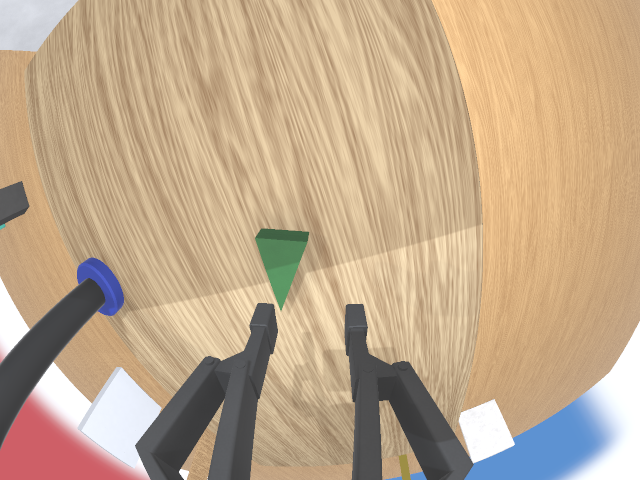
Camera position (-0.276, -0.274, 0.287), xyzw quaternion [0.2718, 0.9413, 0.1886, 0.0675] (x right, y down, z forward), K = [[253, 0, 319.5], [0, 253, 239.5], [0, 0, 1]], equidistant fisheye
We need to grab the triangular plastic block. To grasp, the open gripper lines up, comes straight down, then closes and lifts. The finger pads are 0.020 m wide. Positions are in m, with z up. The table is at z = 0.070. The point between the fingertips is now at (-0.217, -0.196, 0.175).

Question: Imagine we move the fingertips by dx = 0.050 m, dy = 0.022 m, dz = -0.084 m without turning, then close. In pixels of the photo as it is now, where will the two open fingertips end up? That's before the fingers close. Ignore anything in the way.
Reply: (264, 295) and (305, 296)

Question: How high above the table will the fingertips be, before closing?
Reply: 0.021 m

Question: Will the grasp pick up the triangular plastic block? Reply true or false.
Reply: true
